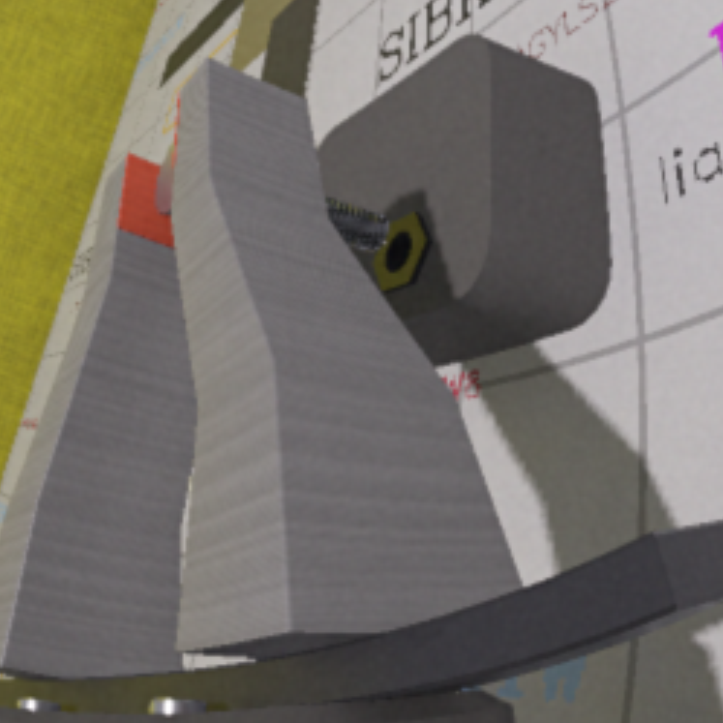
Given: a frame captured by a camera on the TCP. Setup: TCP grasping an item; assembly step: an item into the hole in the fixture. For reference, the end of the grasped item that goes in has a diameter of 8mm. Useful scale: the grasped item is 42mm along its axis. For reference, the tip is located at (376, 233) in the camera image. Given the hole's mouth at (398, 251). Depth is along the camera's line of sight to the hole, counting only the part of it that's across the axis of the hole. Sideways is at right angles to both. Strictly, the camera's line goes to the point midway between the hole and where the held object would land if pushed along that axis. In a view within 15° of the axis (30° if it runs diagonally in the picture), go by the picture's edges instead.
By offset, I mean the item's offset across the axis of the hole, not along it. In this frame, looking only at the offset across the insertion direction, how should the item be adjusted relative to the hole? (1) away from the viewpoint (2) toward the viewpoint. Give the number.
1
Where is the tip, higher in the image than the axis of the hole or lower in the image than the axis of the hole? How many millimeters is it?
Higher, 2.3 mm
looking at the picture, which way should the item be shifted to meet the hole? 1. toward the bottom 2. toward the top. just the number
1
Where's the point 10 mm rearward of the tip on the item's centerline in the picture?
(334, 220)
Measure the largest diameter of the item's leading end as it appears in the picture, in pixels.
39 px
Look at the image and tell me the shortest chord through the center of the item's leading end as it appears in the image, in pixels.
22 px
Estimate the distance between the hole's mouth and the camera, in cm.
17.3 cm
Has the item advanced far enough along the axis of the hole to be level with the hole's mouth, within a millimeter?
No
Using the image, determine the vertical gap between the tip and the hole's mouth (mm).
9.9 mm
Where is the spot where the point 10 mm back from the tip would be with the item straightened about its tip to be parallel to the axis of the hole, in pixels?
(332, 220)
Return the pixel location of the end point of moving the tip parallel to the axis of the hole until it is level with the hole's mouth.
(418, 245)
